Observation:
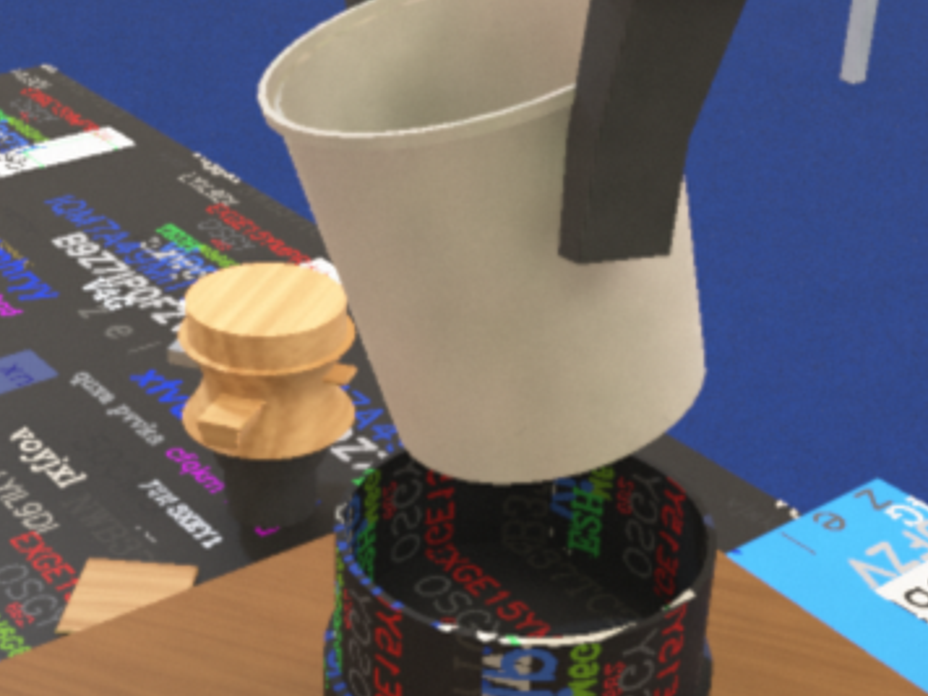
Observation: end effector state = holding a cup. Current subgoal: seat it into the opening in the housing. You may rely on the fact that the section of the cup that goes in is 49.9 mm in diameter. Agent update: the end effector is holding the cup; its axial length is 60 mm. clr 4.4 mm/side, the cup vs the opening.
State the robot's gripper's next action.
Tilt the cup's top 15 degrees right and 3 degrees to the far side, pivoting on its lower end. Shift the cup 0.86 cm to the near side. Then slide it straight in.
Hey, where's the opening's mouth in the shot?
(525, 524)
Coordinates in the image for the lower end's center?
(547, 387)
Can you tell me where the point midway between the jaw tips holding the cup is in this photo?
(499, 205)
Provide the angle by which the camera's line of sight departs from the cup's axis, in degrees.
58 degrees
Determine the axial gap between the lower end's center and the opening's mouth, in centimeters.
2.07 cm
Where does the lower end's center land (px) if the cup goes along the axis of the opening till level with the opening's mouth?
(540, 496)
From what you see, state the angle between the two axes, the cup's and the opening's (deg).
15 degrees
